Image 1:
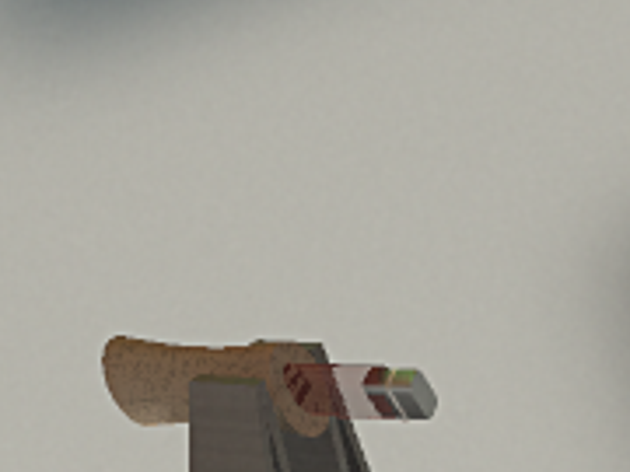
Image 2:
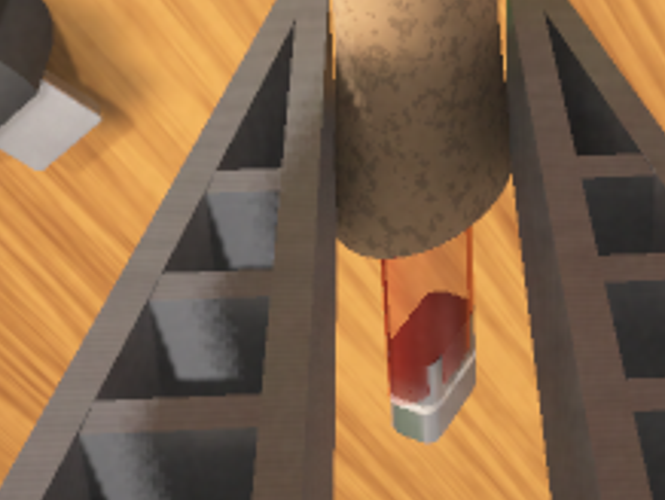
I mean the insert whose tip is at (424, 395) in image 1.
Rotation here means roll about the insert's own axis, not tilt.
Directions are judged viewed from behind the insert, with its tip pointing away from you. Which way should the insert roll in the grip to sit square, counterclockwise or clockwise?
Counterclockwise
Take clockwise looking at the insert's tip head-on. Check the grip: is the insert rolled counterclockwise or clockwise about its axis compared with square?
Counterclockwise
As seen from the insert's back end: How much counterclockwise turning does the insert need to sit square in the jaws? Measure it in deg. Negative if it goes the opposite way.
+30
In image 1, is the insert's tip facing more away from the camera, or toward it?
Toward
